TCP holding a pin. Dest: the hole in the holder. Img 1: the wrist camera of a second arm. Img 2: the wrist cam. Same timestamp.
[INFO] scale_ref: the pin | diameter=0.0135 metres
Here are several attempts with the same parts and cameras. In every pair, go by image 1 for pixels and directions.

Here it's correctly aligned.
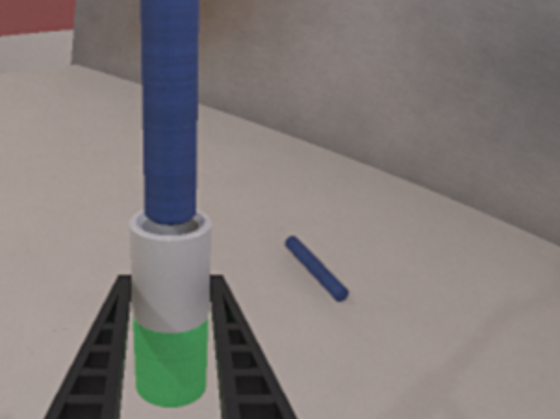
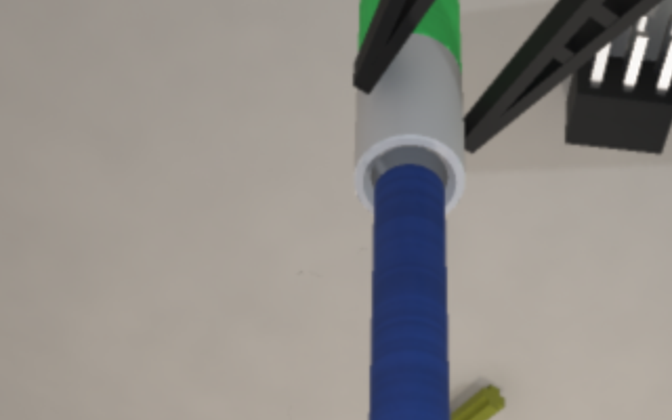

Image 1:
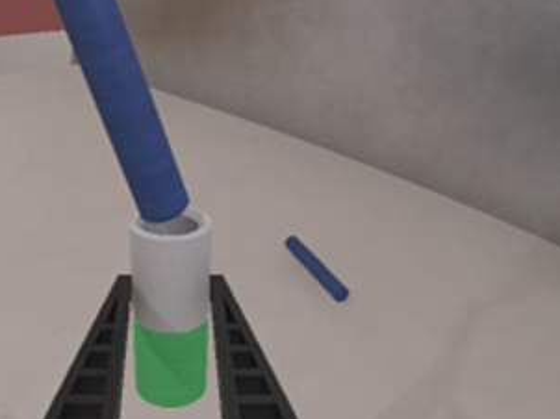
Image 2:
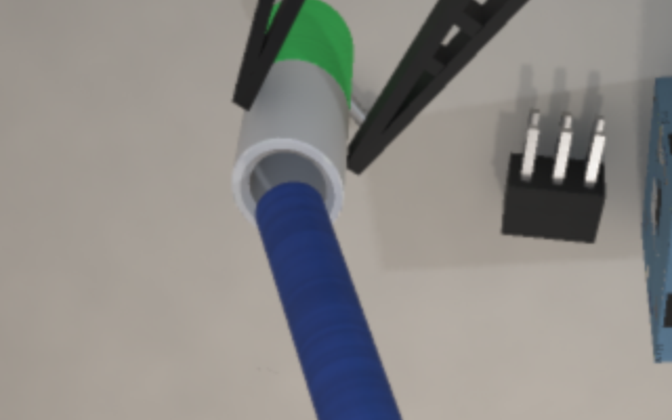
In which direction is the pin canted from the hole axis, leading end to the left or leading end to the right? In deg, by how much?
Right, 18 deg
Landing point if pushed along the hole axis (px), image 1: [166, 218]

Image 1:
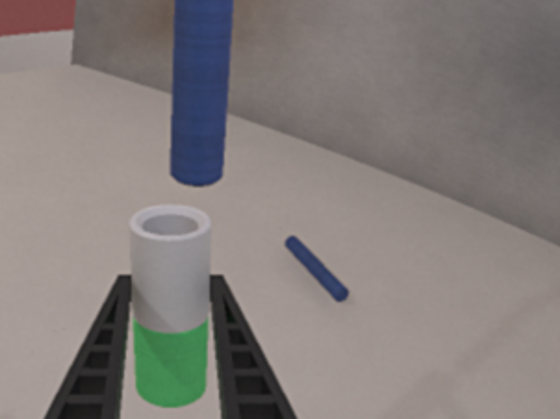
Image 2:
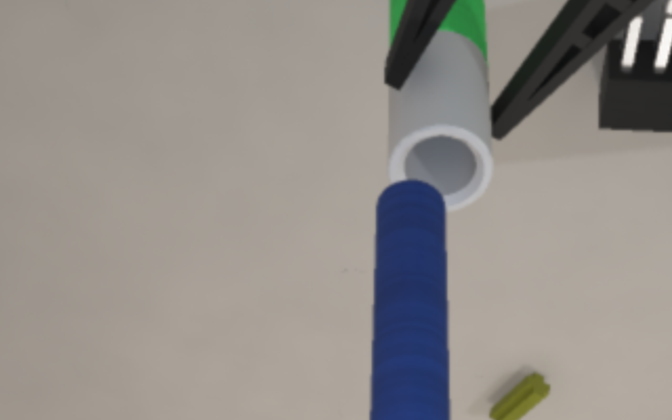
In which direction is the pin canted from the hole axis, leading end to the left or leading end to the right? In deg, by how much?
Left, 2 deg
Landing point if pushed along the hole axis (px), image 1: [195, 219]

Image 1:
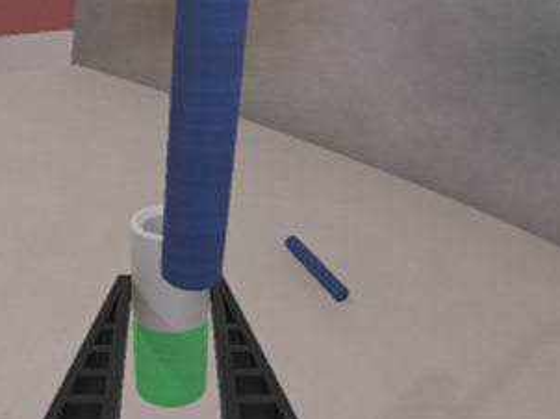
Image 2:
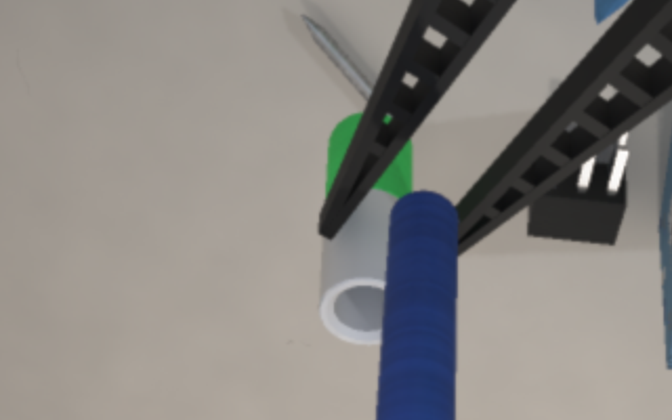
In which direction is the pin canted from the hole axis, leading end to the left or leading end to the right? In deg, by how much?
Left, 3 deg
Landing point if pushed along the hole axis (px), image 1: [190, 279]

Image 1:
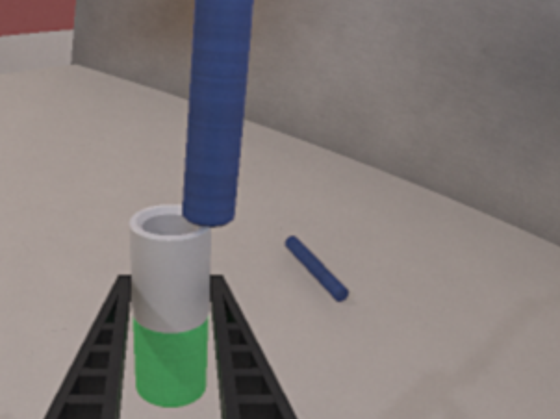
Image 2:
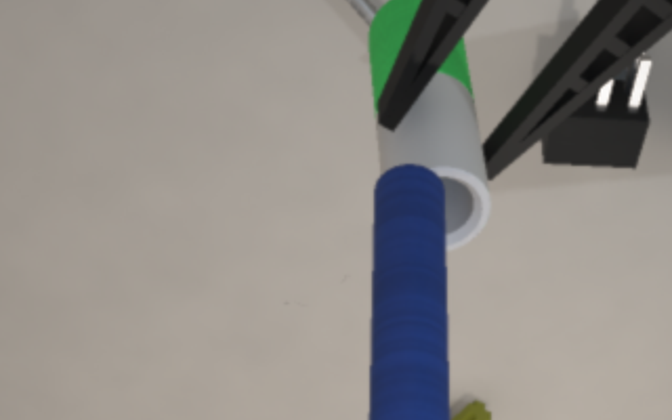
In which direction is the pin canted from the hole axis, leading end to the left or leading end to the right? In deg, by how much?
Left, 3 deg
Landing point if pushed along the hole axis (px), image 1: [207, 226]

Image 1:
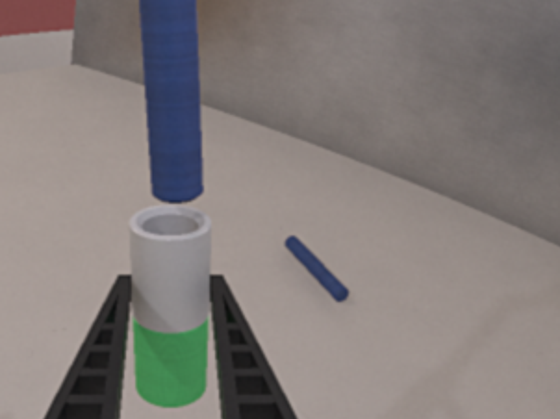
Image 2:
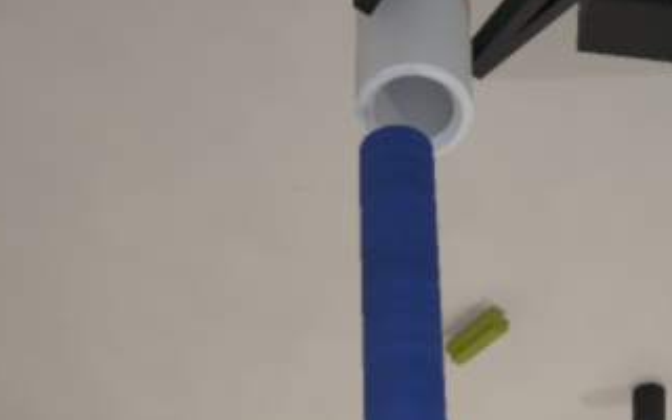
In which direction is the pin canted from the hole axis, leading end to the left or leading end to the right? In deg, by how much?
Right, 3 deg
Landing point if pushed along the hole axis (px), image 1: [177, 216]
